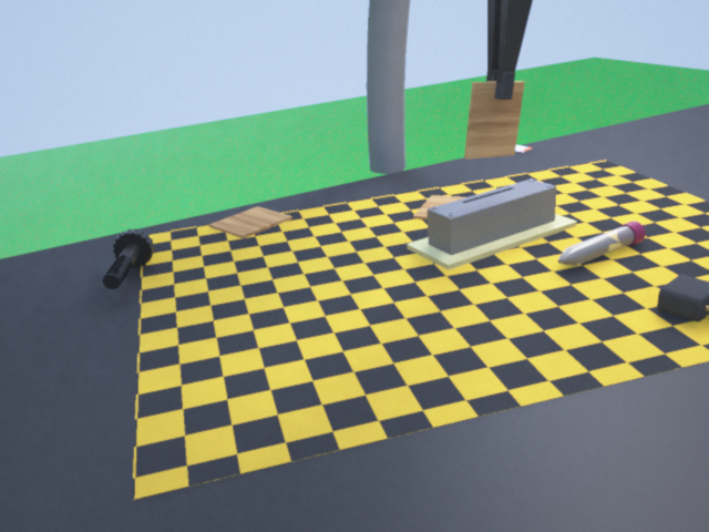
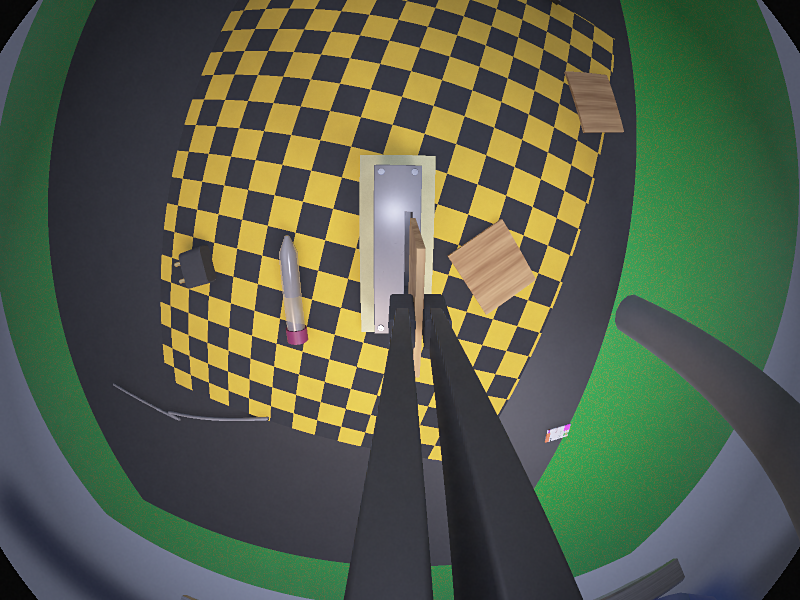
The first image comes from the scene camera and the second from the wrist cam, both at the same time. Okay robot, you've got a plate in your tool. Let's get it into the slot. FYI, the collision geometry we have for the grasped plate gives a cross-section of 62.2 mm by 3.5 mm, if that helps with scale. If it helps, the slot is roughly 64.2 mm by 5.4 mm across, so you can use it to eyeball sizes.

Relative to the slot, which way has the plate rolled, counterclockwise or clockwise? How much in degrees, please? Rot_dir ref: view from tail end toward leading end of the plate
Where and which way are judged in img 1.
Counterclockwise, 1 deg
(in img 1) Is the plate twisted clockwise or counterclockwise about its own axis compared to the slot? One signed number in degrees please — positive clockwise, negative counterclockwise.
-1
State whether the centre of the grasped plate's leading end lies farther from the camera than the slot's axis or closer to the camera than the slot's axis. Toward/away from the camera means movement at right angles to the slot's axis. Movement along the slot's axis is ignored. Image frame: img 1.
Farther
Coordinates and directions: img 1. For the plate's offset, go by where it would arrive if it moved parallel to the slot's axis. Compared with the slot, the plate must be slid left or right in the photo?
Left
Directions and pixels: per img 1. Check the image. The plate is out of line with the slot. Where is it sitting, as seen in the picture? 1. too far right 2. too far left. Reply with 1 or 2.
1
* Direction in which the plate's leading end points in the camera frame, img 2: [0.00, -0.43, 0.90]
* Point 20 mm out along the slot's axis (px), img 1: [488, 175]
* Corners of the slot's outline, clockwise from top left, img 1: [461, 201], [510, 187], [514, 188], [464, 203]
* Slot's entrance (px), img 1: [488, 194]
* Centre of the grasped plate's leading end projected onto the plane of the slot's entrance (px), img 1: [489, 194]
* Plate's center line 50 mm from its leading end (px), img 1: [496, 104]
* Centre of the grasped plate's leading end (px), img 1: [489, 156]
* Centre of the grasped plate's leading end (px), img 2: [411, 266]
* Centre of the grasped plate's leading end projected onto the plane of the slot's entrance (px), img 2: [408, 257]
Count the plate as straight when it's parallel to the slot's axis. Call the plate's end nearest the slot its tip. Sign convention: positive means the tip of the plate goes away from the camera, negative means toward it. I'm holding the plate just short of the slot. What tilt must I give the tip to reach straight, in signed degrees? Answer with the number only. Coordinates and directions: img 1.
5
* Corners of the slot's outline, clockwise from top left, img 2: [405, 211], [412, 212], [410, 294], [403, 294]
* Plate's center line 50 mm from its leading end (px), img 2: [416, 299]
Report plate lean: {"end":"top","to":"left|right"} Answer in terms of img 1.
{"end":"top","to":"right"}
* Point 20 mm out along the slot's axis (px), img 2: [409, 258]
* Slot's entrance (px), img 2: [408, 253]
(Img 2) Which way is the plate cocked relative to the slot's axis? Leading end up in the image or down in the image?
Up
